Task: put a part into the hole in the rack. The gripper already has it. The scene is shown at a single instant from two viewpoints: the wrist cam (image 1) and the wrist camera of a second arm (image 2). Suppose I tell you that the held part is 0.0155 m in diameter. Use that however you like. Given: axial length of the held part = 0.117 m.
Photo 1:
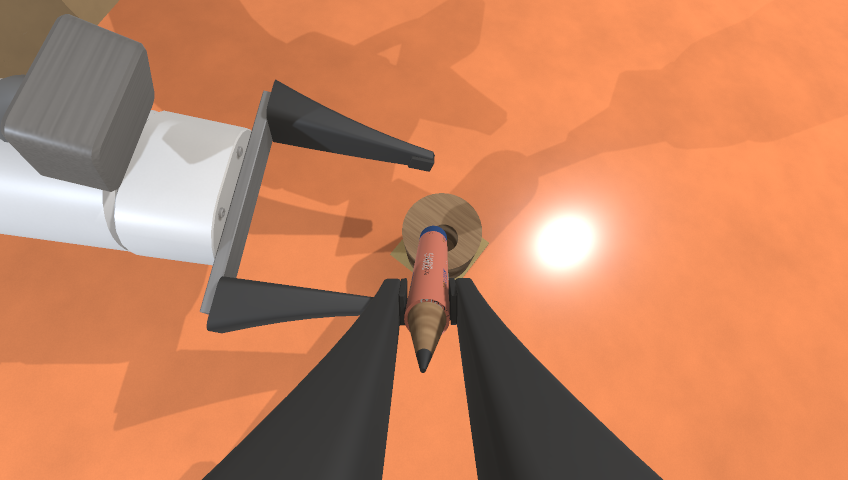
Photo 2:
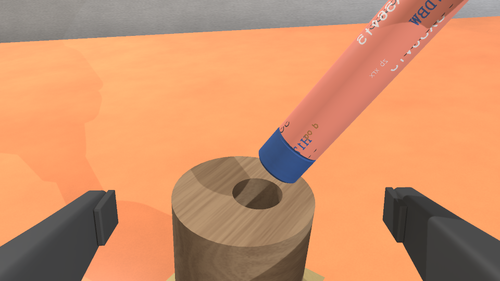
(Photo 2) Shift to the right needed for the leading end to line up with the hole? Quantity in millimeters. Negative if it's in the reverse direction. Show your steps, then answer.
Leading end at (276, 167), hole at (257, 193)
Gap along the axis ≈ 15.6 mm
Pushed straight in, it lands at (272, 205)
Its miss has a component of 15.6 px to the right
Scale that way ≈ 2.89 px/mm
Offset = 15.6 / 2.89 = 5.4 mm
Final answer: -5.4
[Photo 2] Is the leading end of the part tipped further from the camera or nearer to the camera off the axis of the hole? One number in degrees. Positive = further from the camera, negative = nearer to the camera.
-4
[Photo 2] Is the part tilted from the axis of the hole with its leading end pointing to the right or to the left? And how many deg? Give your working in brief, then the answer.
Leading end at (276, 167)
50 mm back along its center line: (387, 44)
If it were straight, that would be at (292, 10)
The difference has a component of 101.3 px to the right
At about 3.75 px/mm, that's 101.3 / 3.75 = 27.0 mm
Its rear end leans asin(27.0 / 50) = 33° that way, so its leading end points to the left
Final answer: 33° left
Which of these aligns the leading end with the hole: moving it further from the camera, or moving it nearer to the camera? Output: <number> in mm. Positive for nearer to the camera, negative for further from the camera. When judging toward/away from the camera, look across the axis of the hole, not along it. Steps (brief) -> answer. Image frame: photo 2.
Photo 2: leading end at (276, 167), hole at (257, 193)
Photo 1: leading end at (433, 238), hole at (443, 238)
Let g be the gap along the axis, d the offset away from photo 2's camera, and s the offset to the right in photo 2
s ≈ 5.4 mm
In photo 2 it looks 8.7 mm out along the axis: 0.79 g + 0.61 d - 0.01 s = 8.7
In photo 1 it looks -5.9 mm across the axis (right is positive): 1.0 d - 0.02 s = -5.9
Solving: g = 15.6 mm, d = -5.8 mm
Final answer: -5.8
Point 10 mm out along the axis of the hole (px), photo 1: (444, 233)
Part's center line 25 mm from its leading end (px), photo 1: (432, 253)
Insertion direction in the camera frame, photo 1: [0.00, 0.26, 0.97]
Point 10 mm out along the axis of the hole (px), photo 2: (259, 169)
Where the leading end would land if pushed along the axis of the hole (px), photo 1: (433, 244)
